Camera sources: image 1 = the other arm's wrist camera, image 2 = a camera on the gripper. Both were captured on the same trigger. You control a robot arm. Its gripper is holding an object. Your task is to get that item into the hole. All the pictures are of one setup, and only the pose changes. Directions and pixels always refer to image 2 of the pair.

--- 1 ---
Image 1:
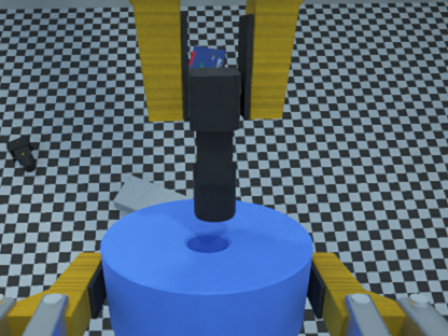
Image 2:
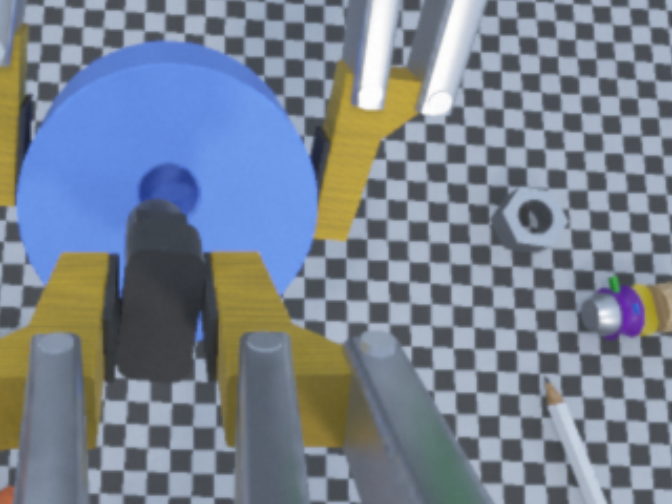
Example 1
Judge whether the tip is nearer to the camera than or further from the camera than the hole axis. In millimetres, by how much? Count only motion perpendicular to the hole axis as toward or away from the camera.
further, 4.3 mm

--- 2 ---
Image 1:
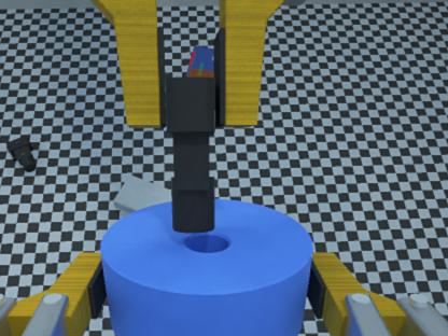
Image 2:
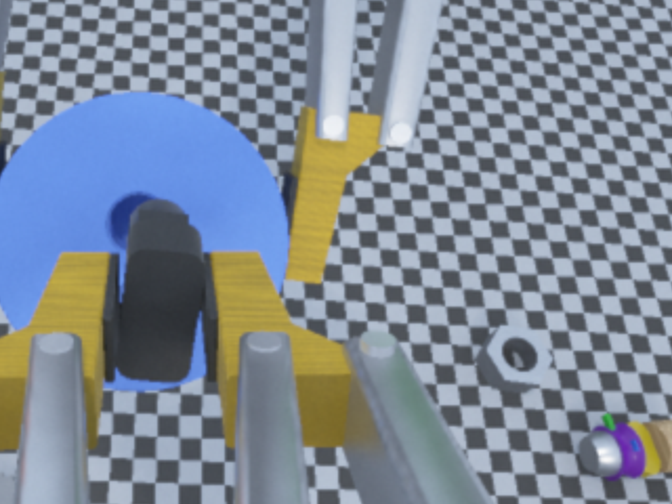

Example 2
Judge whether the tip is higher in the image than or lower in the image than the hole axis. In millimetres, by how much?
higher, 0.3 mm

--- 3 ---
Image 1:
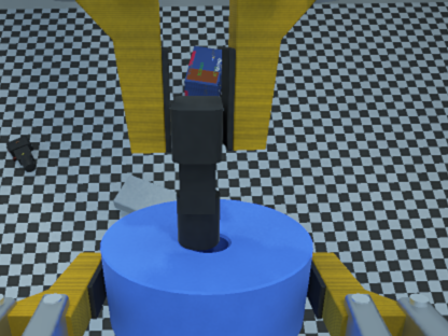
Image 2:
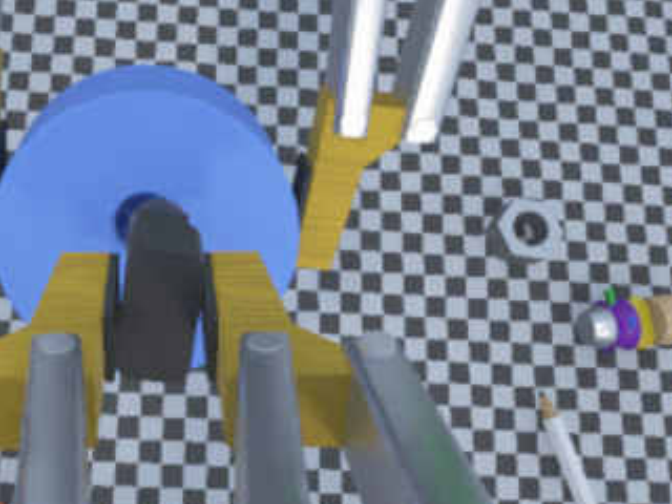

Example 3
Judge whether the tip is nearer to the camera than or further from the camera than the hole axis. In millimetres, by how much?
further, 0.3 mm

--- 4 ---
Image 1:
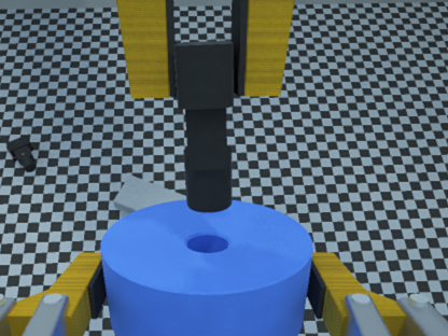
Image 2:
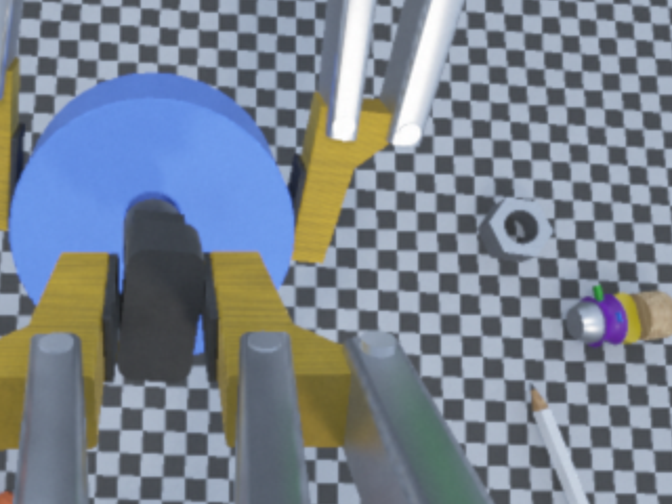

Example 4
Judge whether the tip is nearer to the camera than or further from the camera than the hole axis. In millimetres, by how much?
nearer, 4.4 mm

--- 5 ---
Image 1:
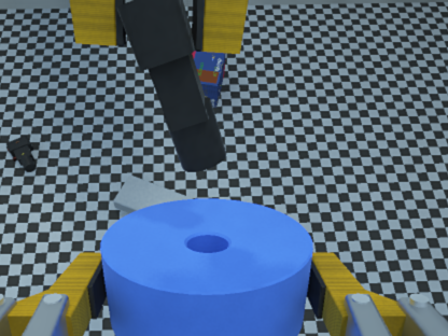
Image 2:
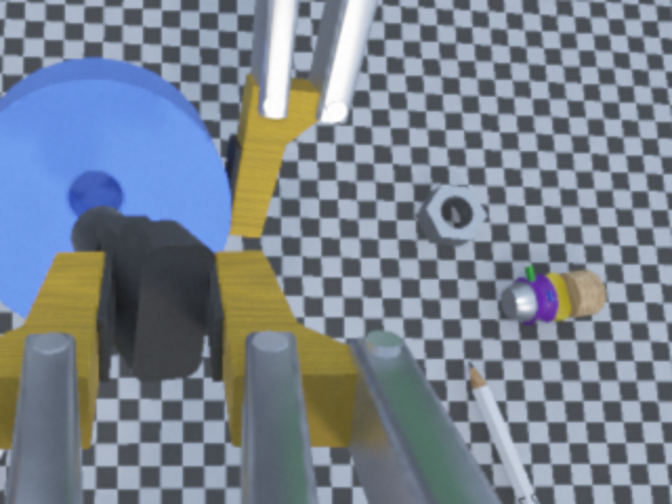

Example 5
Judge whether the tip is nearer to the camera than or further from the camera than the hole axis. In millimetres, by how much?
nearer, 1.5 mm
